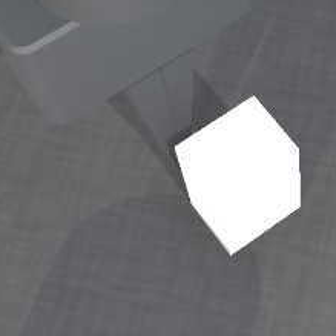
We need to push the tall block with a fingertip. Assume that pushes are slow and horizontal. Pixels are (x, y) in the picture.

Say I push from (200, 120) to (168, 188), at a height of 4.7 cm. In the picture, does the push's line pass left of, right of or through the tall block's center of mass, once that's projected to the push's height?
Left of it

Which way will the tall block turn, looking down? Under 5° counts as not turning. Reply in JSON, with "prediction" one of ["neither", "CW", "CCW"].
{"prediction": "CCW"}
